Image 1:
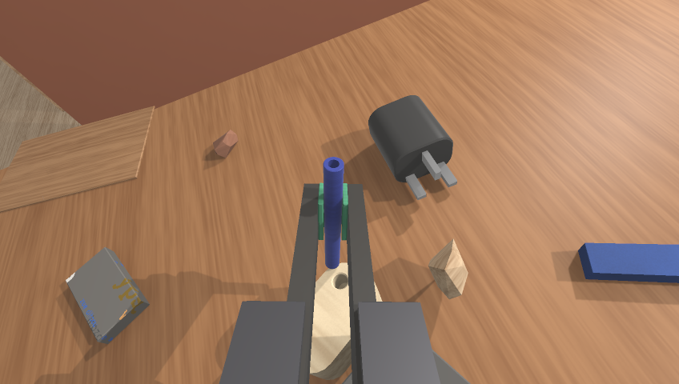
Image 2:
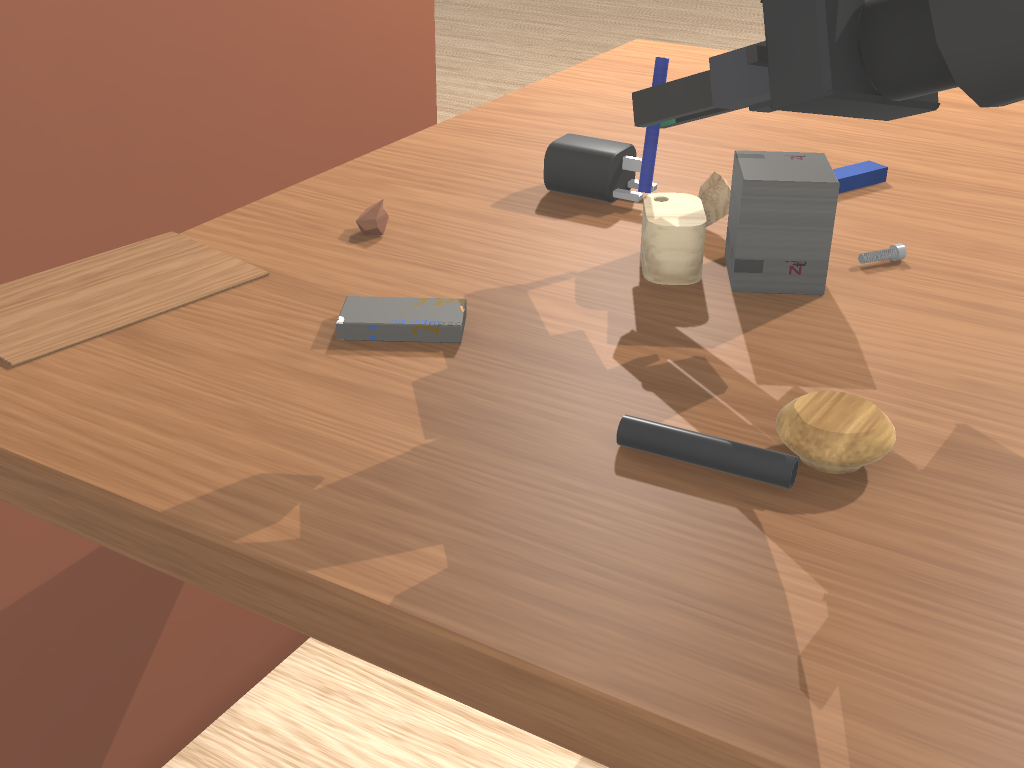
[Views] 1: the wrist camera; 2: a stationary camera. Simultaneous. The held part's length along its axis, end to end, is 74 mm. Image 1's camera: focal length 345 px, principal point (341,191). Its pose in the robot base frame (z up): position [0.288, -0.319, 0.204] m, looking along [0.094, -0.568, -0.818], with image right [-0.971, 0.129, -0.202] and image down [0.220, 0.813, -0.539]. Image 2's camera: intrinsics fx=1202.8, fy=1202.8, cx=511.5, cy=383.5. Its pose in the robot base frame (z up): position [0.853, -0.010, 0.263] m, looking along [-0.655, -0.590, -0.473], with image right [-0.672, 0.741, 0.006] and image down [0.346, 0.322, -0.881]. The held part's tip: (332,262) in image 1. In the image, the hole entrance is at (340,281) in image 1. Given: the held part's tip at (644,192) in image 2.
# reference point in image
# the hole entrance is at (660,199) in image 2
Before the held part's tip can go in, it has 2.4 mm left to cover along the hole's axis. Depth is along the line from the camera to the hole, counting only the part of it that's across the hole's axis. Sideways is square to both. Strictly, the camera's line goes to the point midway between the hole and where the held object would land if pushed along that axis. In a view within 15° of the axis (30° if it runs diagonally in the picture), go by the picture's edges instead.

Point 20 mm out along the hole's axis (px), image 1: (331,267)
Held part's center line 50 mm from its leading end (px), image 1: (333,204)
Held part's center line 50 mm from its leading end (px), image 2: (656,102)
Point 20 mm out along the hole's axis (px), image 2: (663,164)
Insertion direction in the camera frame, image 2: [-0.01, 0.88, 0.47]
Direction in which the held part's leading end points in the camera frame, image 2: [-0.11, 0.96, 0.25]
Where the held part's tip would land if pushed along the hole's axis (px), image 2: (644,196)
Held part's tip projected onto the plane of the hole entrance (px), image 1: (333,264)
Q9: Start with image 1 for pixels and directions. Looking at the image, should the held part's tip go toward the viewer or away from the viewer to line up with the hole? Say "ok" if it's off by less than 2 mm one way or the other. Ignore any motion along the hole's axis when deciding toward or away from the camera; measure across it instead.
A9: Toward
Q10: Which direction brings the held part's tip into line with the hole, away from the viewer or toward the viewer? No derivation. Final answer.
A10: Toward
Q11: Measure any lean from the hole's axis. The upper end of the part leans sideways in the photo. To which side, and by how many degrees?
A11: Right, 15°
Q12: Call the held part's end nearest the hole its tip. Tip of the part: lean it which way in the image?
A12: Right
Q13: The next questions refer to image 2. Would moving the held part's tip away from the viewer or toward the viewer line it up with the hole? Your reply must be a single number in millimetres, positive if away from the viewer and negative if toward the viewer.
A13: -3.7
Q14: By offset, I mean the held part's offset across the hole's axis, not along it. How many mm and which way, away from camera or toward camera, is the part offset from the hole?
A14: 3.7 mm away from the camera.
